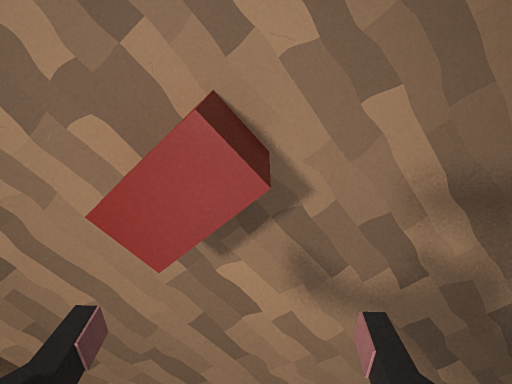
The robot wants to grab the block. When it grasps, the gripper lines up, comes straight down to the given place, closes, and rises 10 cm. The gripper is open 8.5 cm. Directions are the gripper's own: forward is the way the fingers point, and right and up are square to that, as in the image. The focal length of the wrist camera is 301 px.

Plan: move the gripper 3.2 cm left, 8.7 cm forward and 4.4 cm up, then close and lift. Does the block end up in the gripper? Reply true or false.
false

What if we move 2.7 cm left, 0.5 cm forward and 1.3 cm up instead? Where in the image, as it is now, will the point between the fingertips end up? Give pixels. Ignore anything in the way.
(147, 279)

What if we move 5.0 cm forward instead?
(240, 233)

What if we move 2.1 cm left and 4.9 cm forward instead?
(197, 234)

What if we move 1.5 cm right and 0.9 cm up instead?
(275, 304)

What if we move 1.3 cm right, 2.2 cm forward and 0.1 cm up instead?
(266, 273)

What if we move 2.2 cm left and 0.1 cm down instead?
(165, 322)

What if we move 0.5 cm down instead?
(230, 332)

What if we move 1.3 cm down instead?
(232, 347)
